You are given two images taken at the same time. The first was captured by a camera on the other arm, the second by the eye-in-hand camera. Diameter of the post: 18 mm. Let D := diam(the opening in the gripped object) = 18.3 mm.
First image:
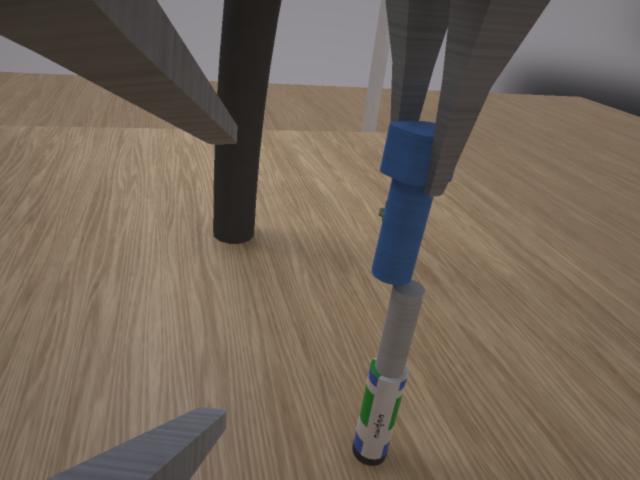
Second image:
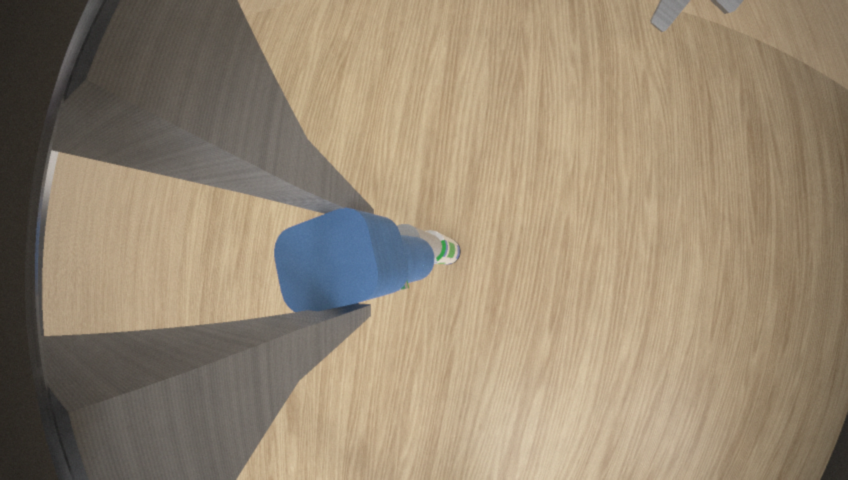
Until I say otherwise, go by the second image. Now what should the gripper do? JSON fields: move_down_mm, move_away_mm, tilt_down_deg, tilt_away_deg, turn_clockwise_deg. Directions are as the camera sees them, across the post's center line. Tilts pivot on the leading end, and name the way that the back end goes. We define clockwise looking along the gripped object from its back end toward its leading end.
{"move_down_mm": -8.7, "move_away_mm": 7.9, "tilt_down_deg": -3, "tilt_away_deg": -3, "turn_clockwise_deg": 0}

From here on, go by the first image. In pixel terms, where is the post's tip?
[409, 287]

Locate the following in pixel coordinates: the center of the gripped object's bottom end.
[391, 274]

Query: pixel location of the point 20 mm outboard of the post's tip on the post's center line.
[416, 257]

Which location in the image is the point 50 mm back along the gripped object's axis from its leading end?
[411, 192]

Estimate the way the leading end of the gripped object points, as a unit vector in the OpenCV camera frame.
[-0.13, 0.89, 0.44]

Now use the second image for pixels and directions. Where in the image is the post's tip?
[403, 240]

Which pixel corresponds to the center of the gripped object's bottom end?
[413, 258]

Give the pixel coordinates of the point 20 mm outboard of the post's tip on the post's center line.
[391, 237]

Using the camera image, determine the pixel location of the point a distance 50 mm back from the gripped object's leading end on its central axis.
[371, 260]

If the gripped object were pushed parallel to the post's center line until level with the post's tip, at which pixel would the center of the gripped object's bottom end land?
[415, 259]

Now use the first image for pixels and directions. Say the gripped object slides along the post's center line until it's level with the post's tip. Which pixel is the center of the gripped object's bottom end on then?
[390, 279]

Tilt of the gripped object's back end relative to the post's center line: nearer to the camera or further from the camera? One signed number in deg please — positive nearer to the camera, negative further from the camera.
-3.9

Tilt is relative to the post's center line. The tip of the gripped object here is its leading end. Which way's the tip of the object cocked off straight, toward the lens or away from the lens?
Toward
